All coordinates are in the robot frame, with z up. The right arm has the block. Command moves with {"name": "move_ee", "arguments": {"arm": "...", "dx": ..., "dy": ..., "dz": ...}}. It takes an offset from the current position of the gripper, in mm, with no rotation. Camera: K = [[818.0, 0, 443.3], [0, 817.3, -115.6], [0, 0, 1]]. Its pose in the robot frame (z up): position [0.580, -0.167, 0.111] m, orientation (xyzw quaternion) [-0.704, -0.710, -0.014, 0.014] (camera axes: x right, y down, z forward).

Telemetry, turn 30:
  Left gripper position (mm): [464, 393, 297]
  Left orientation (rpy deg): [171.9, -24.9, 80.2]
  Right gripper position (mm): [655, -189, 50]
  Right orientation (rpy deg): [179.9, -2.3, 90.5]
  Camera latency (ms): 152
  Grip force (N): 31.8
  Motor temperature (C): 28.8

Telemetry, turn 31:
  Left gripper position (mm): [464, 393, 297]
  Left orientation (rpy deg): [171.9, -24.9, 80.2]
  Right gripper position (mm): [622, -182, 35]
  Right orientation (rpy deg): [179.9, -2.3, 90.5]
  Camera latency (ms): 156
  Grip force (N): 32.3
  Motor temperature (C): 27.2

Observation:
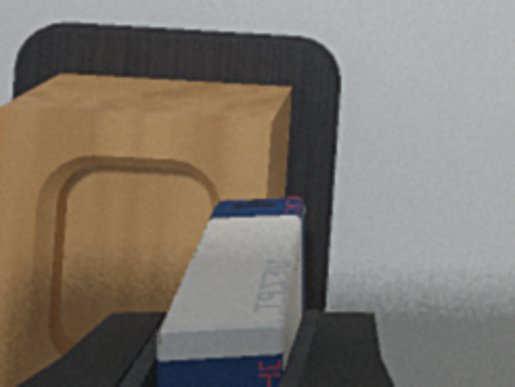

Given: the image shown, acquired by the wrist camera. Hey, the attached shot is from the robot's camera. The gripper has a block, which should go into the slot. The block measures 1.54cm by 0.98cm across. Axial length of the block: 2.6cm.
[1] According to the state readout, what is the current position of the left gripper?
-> [464, 393, 297]

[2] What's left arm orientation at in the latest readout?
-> [171.9, -24.9, 80.2]

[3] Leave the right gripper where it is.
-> {"name": "move_ee", "arguments": {"arm": "right", "dx": 0, "dy": 0, "dz": 0}}

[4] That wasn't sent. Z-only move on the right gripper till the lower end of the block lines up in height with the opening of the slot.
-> {"name": "move_ee", "arguments": {"arm": "right", "dx": 0, "dy": 0, "dz": 0}}
